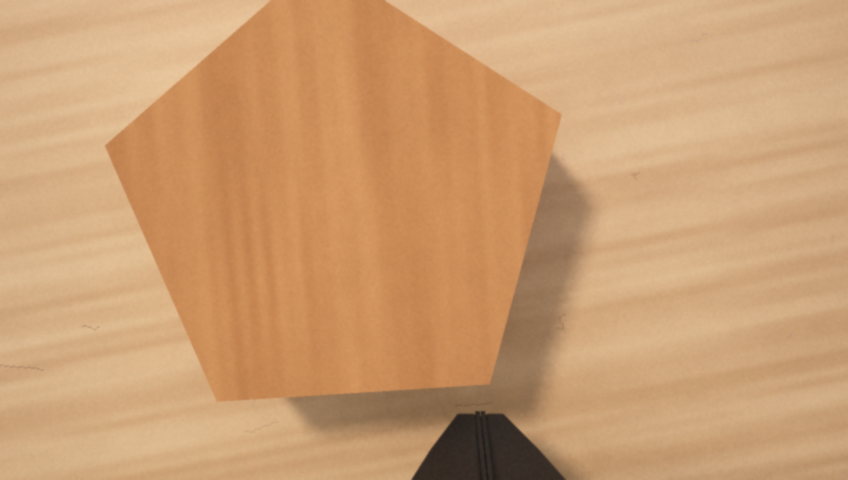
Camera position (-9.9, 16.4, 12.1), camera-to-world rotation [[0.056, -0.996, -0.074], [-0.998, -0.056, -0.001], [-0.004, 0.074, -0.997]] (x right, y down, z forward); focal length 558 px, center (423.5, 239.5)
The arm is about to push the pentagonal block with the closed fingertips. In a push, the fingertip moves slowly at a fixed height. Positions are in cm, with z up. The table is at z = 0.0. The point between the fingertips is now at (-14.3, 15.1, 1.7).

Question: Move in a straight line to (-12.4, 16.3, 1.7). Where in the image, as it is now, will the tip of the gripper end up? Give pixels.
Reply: (424, 328)

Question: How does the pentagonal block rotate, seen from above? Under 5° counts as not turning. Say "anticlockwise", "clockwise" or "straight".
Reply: straight
